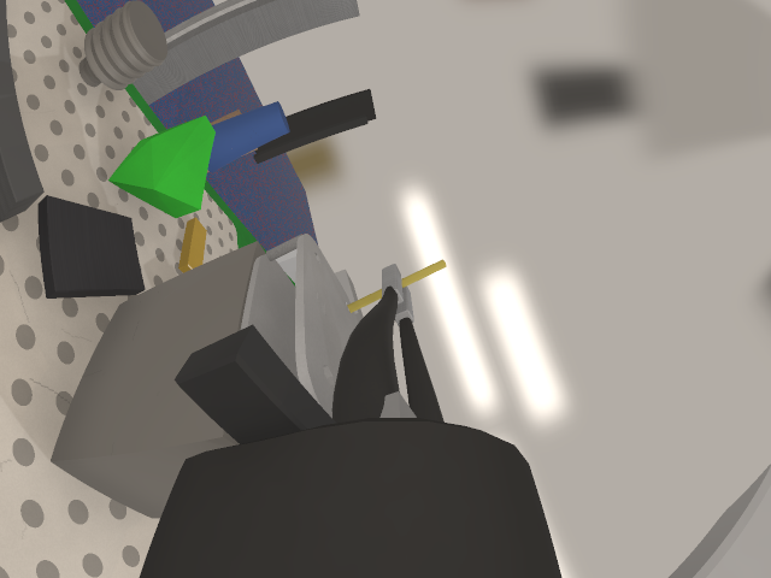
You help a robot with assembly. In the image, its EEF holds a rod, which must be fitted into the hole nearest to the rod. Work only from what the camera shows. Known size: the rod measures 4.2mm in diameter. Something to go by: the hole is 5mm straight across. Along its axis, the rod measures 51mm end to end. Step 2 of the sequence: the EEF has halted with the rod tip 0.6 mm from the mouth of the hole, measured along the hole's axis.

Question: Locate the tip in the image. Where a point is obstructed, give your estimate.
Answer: (349, 309)
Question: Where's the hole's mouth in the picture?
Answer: (347, 307)
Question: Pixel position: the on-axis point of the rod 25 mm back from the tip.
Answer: (396, 286)
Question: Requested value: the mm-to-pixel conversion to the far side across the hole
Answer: 0.4
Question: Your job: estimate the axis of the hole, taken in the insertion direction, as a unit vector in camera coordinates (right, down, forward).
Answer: [-0.91, 0.40, 0.06]
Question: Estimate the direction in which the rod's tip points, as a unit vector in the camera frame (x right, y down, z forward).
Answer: [-0.90, 0.43, -0.06]
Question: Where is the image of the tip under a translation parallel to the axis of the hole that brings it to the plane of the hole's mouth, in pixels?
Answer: (347, 309)
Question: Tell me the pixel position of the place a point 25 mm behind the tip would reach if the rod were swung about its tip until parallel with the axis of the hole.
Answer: (397, 288)
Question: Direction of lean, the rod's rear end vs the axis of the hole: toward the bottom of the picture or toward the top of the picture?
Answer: Up
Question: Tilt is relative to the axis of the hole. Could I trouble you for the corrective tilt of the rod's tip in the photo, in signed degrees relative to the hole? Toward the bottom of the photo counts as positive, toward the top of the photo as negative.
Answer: -2°
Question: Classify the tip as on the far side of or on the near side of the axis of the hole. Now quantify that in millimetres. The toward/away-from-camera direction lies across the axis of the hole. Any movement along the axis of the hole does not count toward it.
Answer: Unclear from this view: somewhere between 6 mm to the near side and 8 mm to the far side. A closer look or another angle would help.
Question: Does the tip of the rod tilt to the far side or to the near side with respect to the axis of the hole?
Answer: Near side
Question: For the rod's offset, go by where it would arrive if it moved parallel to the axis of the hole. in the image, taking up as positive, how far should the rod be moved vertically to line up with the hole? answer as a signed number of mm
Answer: +1 mm
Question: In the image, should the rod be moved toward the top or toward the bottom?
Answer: Top
